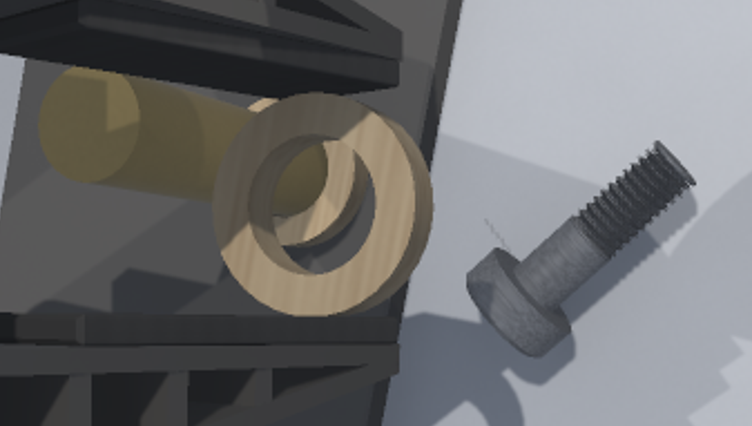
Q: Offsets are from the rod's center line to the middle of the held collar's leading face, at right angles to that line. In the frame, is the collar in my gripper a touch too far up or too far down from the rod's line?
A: down
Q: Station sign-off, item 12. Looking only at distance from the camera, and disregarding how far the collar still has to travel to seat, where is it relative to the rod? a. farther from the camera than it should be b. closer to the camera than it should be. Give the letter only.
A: b
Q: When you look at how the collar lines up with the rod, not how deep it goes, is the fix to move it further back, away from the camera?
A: Yes
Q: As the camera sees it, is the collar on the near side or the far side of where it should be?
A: the near side
